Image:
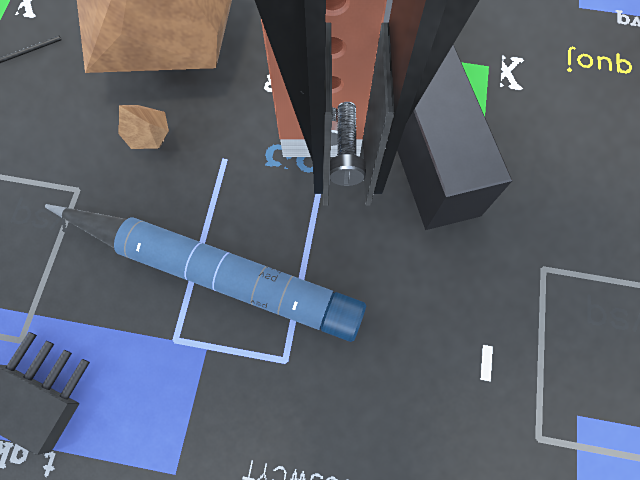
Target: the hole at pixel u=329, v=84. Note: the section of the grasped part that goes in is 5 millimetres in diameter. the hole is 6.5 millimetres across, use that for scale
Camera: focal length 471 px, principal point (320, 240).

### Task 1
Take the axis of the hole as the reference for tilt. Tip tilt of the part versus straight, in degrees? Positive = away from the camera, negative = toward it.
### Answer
+3°

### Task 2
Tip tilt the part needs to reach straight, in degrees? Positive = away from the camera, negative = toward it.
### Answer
-3°

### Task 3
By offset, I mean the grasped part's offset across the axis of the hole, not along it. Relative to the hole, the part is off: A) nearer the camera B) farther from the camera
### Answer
A

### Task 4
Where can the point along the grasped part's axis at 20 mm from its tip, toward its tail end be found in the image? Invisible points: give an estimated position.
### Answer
(346, 172)

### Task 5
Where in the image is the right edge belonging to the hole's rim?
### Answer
(340, 84)

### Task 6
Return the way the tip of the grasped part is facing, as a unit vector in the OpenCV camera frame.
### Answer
[0.02, -0.93, 0.38]

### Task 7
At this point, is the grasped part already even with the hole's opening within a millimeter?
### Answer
No

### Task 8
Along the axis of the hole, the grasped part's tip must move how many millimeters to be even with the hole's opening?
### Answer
13.6 mm

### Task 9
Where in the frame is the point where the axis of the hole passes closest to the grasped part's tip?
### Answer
(330, 125)

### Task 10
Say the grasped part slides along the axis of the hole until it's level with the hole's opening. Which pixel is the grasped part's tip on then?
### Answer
(345, 64)
